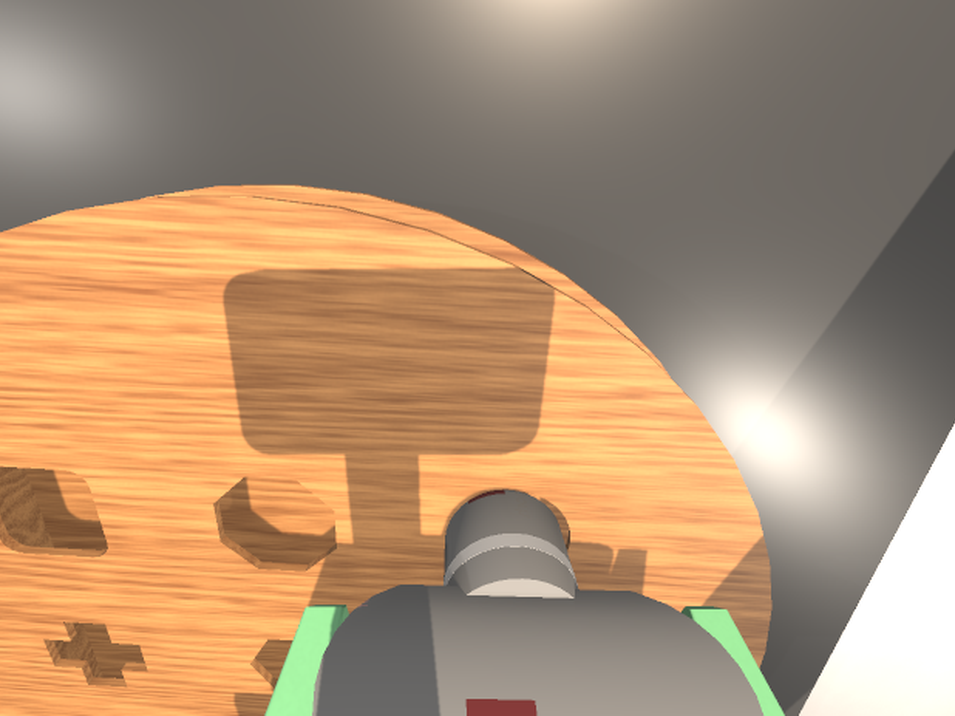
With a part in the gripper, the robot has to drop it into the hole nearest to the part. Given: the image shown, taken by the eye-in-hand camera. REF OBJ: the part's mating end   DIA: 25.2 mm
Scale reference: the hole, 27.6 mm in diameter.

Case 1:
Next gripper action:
Swing the part's tail end 2° left and 4° to the far side, pivoting on its leading end. Shift the part 1 mm right and 3 mm to the far side. Then guide it straight in.
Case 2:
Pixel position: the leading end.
(502, 535)
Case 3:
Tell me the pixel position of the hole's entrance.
(509, 539)
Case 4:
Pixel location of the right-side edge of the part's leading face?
(556, 531)
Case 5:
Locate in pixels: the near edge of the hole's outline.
(505, 491)
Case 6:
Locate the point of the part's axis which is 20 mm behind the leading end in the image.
(512, 612)
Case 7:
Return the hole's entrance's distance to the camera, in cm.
11.8 cm
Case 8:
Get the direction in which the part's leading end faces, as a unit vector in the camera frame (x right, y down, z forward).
[-0.01, -0.33, 0.94]
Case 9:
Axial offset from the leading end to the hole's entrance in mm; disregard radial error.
2 mm
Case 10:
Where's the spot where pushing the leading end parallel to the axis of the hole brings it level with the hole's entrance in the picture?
(501, 529)
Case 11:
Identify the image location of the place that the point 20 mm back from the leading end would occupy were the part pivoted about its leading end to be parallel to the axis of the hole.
(508, 618)
